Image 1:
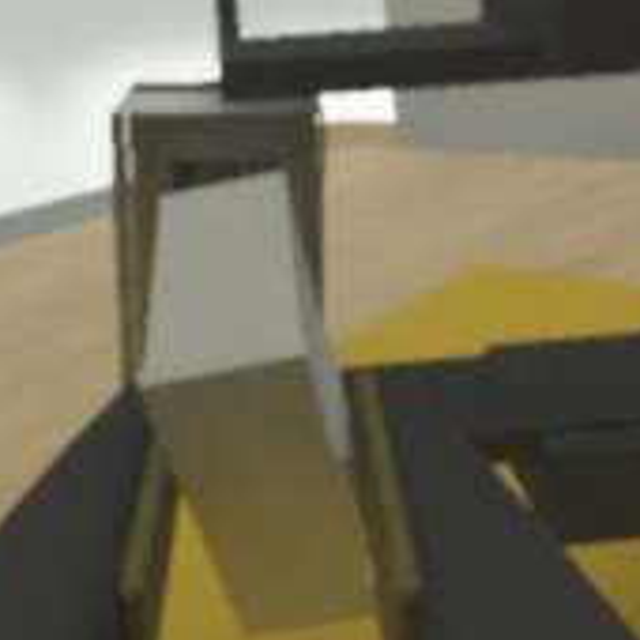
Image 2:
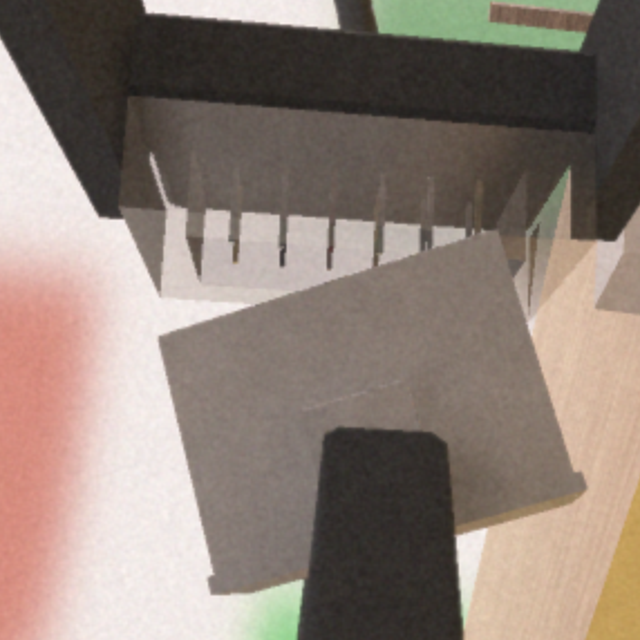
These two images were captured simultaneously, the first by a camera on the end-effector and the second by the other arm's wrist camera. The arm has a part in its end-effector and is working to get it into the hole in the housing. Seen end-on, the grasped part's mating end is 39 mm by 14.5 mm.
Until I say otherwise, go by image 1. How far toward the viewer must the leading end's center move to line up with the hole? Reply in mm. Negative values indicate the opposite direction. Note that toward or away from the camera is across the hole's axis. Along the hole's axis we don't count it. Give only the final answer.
-3
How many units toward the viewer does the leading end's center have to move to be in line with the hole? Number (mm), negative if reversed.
-3
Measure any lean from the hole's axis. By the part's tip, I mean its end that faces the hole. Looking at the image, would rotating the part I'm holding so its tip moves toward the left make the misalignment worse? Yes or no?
Yes
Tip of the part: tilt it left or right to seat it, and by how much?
Right by 4°
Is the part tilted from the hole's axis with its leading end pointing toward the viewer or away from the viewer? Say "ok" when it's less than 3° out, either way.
Toward
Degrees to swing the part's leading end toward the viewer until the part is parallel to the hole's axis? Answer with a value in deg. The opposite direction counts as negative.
-17
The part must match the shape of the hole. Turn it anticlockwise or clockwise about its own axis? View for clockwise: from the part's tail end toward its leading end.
Clockwise
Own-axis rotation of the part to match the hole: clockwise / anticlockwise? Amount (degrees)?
Clockwise, 13°
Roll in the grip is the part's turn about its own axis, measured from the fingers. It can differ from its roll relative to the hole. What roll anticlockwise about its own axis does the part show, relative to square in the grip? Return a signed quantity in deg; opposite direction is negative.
12
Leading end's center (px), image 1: [259, 305]
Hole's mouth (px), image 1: [220, 301]
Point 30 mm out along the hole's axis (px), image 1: [204, 430]
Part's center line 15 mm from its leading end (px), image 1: [264, 397]
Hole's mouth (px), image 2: [353, 273]
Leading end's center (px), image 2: [334, 304]
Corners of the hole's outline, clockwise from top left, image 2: [185, 236], [525, 260], [495, 304], [200, 284]
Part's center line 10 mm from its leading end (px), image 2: [356, 383]
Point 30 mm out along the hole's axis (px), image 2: [342, 512]
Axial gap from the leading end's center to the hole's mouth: 6 mm
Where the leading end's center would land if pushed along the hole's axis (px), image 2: [336, 255]
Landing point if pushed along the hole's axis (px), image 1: [259, 285]
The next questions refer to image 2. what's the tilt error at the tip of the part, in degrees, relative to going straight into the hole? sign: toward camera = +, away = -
-2°
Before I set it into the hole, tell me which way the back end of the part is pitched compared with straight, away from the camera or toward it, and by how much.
Toward the camera by 2°
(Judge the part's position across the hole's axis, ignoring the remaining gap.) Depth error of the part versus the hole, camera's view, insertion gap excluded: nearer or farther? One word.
nearer
